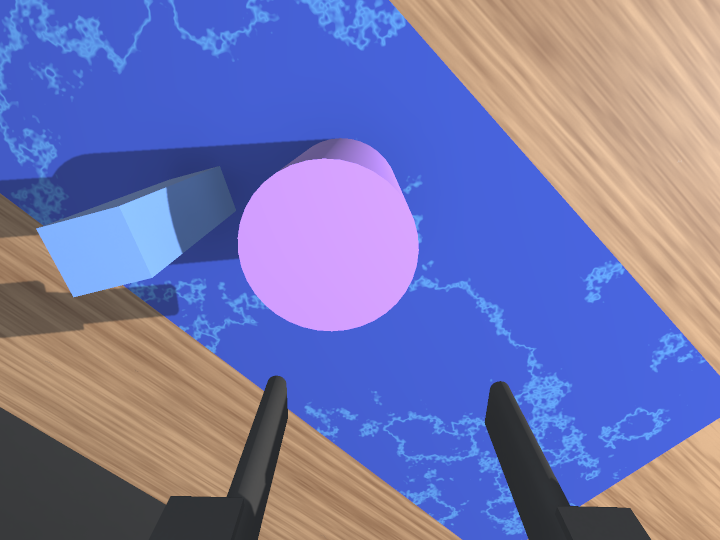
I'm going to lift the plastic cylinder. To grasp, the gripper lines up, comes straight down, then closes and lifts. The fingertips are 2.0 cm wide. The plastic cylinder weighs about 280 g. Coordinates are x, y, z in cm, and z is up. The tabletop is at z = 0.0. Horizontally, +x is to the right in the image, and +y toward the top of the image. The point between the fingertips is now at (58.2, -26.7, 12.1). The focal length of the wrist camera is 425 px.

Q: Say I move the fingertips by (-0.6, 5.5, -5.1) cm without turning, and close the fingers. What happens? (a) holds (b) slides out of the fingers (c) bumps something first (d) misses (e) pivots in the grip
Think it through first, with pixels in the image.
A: Open fingertips: (287, 208) and (452, 212)
Their height above the table: 7.0 cm
Way in: a finger hits the plastic cylinder at (260, 244).
Answer: c
